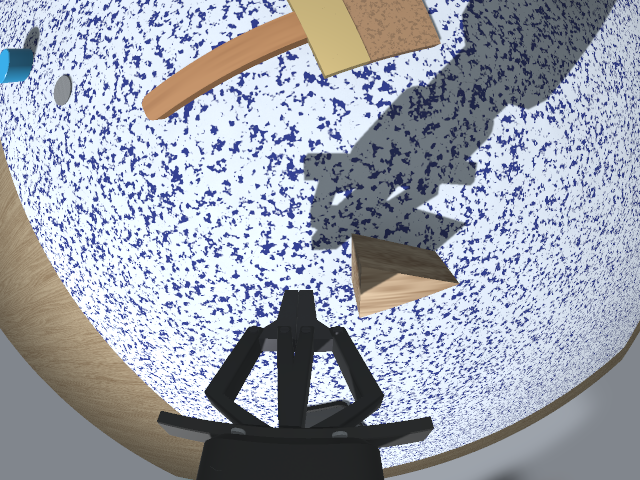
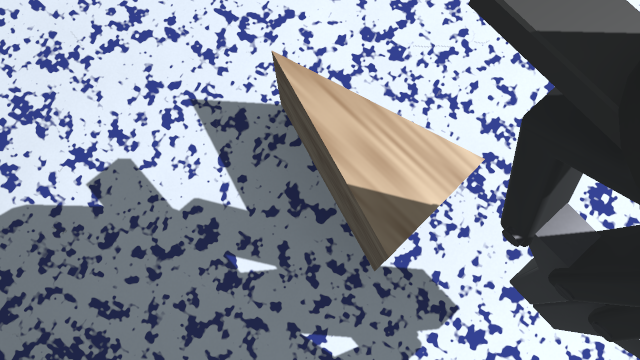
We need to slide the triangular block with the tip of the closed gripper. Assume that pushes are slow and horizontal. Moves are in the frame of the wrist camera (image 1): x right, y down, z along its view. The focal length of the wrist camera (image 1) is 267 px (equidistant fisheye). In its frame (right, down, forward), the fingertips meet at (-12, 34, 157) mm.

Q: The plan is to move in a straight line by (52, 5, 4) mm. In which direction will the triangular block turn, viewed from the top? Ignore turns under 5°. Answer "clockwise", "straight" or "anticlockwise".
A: anticlockwise

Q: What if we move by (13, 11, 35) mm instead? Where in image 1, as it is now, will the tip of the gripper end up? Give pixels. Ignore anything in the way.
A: (320, 300)

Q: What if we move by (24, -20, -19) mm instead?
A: (343, 267)

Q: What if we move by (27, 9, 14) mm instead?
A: (343, 304)

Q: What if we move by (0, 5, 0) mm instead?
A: (299, 303)

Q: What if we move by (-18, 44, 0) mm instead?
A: (271, 362)

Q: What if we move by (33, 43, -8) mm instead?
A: (354, 366)
